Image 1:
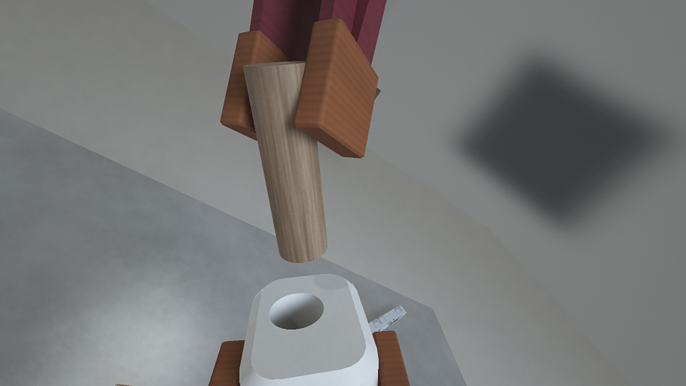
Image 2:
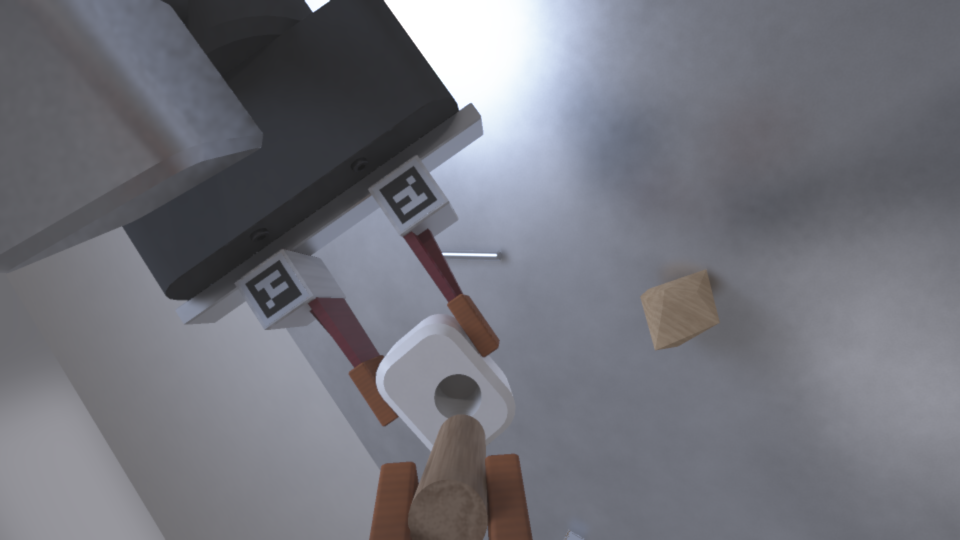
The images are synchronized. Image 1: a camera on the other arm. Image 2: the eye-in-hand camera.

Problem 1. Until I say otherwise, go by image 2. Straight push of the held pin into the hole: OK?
Not yet. Tilt the held pin's back end 3 degrees right and 9 degrees farther from the camera, pivoting on its tip. Move the held pin 1 mm left and 5 mm closer to the camera. Then push it straight in.
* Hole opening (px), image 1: (296,309)
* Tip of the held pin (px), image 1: (303,247)
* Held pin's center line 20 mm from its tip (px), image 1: (292,169)
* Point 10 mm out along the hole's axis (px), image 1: (293,273)
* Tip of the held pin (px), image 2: (461,438)
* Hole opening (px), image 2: (458,397)
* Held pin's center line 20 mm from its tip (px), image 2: (456,469)
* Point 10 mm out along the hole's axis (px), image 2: (457,411)
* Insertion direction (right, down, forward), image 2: [-0.06, -0.08, 1.00]
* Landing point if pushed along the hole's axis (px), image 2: (461,416)
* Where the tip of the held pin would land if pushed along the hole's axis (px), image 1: (307,296)
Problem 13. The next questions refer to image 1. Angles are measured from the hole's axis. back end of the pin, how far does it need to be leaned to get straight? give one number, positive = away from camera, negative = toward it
+8°
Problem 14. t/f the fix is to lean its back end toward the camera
false
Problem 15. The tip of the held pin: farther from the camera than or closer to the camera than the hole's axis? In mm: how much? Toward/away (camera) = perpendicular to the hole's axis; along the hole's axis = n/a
5 mm farther
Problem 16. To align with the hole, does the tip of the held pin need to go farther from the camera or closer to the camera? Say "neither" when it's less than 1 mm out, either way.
Closer
